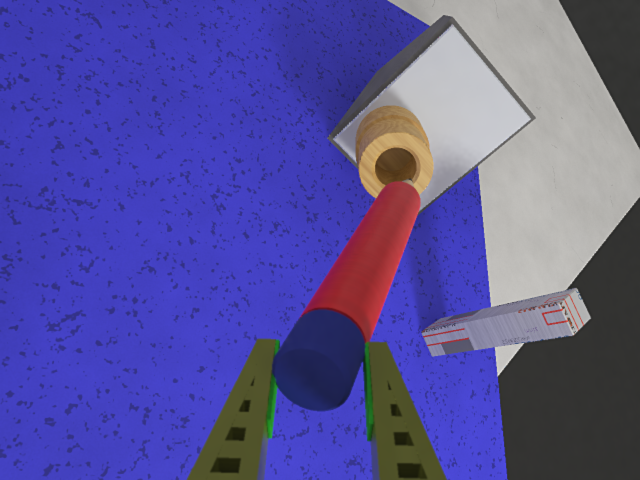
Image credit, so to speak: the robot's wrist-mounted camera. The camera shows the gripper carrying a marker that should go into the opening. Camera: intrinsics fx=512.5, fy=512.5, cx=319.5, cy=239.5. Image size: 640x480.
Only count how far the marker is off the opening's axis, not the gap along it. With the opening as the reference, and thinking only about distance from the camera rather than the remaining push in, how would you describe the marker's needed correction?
Further from the camera
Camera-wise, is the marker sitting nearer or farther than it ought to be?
nearer
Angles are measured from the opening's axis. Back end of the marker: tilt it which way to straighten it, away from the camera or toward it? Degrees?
Away from the camera, 6°
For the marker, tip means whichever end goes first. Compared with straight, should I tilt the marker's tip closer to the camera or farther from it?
Closer to the camera.
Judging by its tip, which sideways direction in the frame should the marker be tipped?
Left
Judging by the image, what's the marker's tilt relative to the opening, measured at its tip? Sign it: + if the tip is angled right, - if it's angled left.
12°
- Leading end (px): (410, 180)
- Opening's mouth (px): (395, 168)
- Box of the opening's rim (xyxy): [375, 148, 417, 188]
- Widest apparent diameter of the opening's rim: 42 px
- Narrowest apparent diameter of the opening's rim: 40 px
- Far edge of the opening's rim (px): (400, 187)
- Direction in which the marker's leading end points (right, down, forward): [0.29, -0.38, 0.88]
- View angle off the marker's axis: 18°
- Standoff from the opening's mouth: 44.6 mm
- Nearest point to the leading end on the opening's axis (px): (402, 198)
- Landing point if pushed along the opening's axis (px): (402, 153)
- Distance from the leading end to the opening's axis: 9.2 mm
